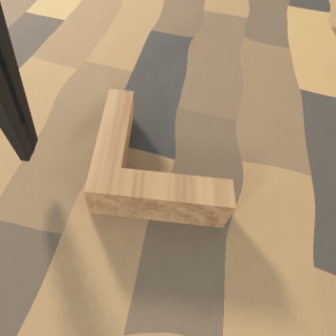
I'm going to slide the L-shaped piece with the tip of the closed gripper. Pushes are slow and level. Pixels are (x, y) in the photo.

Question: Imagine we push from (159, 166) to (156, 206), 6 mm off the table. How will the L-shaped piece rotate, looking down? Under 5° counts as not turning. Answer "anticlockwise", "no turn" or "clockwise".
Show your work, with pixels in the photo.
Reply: In the photo, it goes mostly down.
The center of mass is at (137, 167). Projected to the push's height, it's at (136, 174).
The push's line passes right of the center of mass.
Pushing down, right of the center of mass, turns it clockwise.
Answer: clockwise
